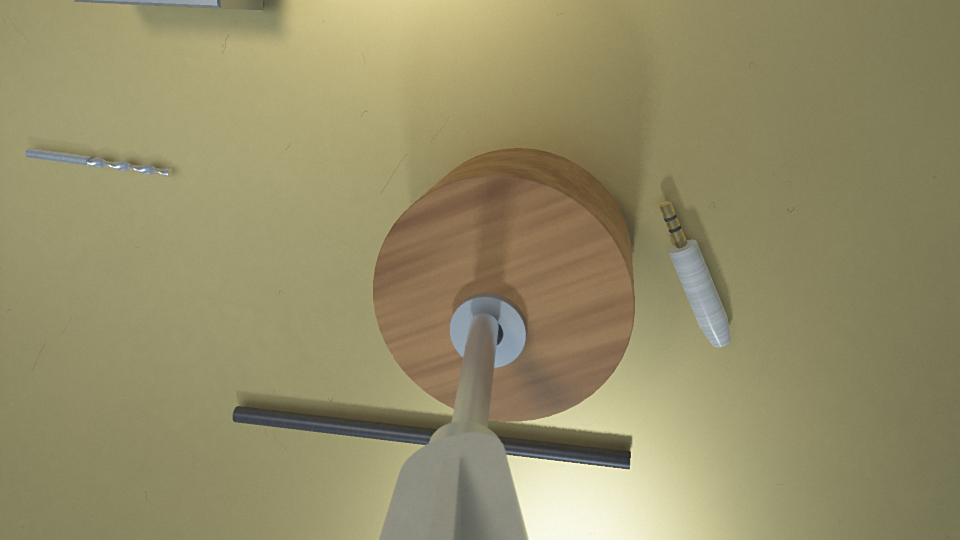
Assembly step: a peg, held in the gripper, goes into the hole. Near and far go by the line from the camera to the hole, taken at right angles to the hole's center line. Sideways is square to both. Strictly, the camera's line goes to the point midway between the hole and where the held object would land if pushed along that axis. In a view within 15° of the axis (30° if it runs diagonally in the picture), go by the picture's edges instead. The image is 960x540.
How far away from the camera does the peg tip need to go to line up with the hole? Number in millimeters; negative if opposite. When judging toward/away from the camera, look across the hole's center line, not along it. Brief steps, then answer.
Tip at (483, 324), hole at (487, 333)
Gap along the axis ≈ 1.7 mm
Pushed straight in, it lands at (485, 322)
Its miss has a component of 9.1 px towards the camera
Scale that way ≈ 3.56 px/mm
Offset = 9.1 / 3.56 = 2.6 mm
So: 2.6
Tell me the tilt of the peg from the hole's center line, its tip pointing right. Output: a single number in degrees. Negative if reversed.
-9
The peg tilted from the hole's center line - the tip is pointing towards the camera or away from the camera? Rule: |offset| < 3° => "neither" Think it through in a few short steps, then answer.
If it were straight, the peg would be seen about 26° from end-on
It's seen about 33° from end-on
Its back end leans 33 - 26 = 7° away from the camera, so its tip points towards the camera
So: Towards
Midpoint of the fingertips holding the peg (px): (469, 496)
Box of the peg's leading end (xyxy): [471, 314, 496, 334]
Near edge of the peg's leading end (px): (488, 315)
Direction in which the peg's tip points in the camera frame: [0.08, -0.46, 0.89]
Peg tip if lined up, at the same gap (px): (486, 335)
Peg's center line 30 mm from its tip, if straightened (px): (458, 381)
